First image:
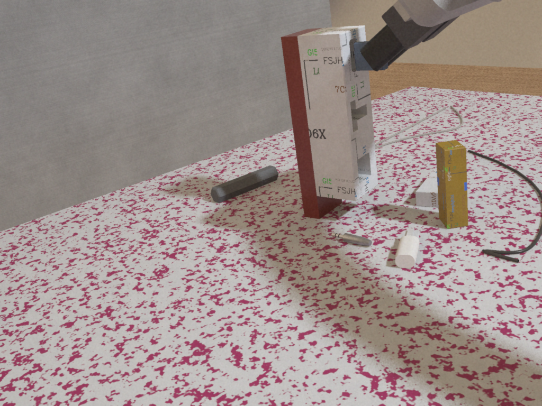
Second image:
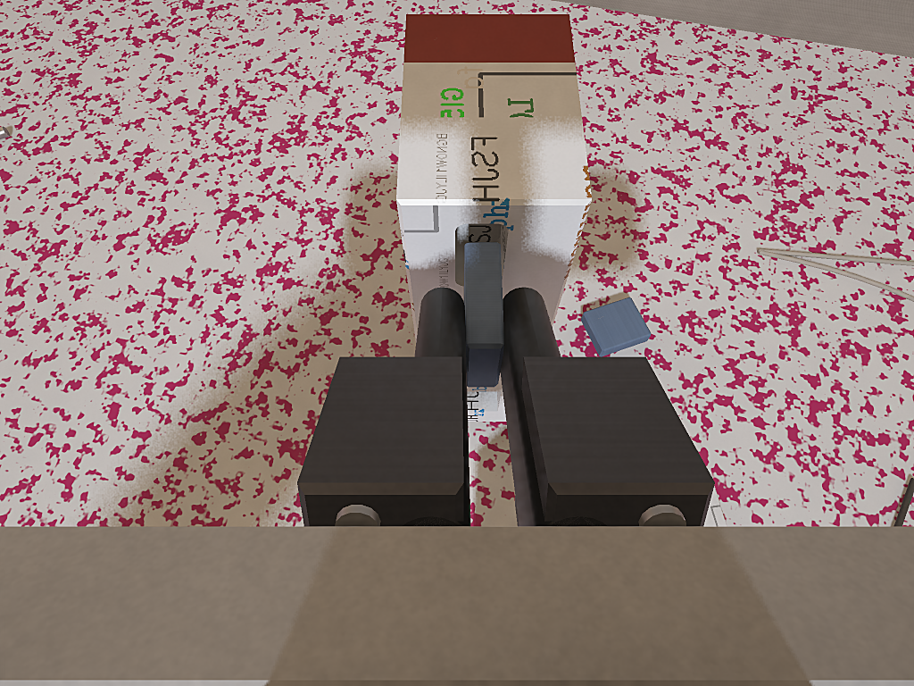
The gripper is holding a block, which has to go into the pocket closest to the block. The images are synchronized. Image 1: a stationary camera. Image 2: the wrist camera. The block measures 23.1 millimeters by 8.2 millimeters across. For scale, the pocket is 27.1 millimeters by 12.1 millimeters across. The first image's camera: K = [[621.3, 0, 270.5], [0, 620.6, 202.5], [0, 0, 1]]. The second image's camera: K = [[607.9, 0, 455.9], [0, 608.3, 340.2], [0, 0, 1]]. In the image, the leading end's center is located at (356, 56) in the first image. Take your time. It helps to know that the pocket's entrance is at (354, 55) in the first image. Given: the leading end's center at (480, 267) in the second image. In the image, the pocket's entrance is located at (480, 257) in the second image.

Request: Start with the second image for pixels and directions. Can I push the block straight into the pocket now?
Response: Yes. It's lined up and straight, so slide it straight in.
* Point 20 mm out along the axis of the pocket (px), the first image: (375, 54)
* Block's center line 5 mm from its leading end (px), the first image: (361, 56)
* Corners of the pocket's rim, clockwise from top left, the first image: (349, 40), (356, 37), (359, 69), (352, 72)
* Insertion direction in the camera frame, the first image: [-0.79, -0.12, 0.60]
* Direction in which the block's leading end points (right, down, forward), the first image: [-0.79, -0.12, 0.60]
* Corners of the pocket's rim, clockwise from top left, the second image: (455, 223), (509, 223), (501, 286), (455, 286)
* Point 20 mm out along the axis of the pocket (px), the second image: (481, 330)
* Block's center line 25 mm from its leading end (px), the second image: (482, 361)
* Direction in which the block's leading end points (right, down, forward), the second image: [0.00, -0.90, 0.44]
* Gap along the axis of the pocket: 2.2 mm
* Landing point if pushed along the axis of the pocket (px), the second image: (480, 260)
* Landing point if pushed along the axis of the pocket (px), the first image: (354, 56)
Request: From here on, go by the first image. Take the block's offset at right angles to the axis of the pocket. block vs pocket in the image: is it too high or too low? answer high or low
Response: low
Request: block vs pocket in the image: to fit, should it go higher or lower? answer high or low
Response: high
